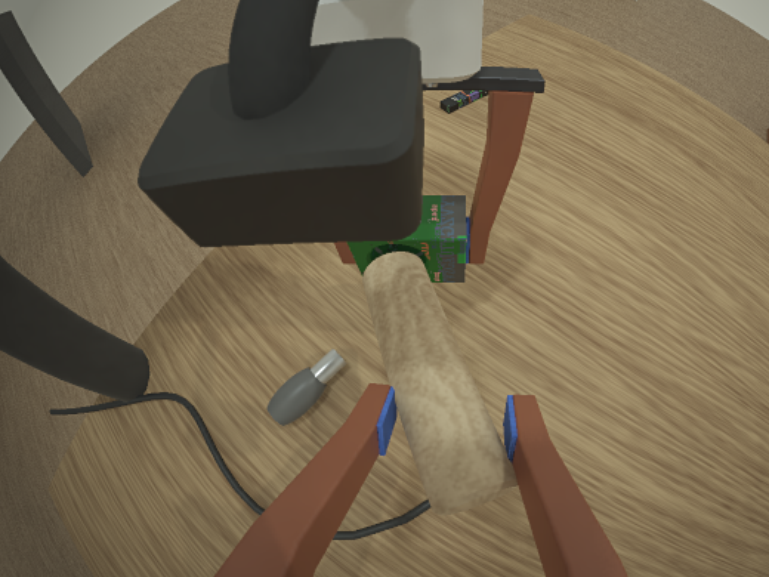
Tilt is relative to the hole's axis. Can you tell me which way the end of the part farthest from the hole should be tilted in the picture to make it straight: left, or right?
Left
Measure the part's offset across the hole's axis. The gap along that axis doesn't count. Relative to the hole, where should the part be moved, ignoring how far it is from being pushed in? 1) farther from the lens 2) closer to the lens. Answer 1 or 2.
1
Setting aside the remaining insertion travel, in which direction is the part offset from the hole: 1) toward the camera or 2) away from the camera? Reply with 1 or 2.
1
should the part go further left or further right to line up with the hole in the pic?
further right
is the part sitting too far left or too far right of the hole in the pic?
too far left
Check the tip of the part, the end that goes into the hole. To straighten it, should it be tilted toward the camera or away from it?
Toward the camera
